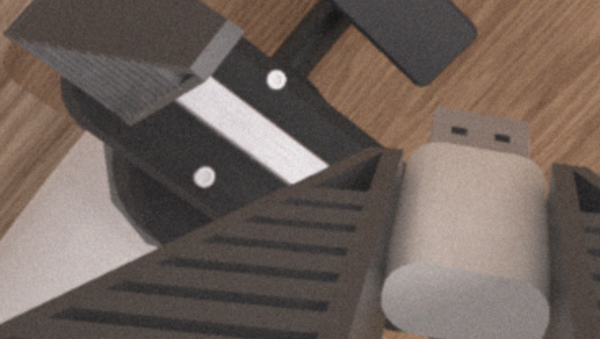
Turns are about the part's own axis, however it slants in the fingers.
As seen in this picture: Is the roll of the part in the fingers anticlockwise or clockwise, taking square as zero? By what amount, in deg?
clockwise, 5°

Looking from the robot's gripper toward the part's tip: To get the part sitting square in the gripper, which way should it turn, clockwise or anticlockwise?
anticlockwise
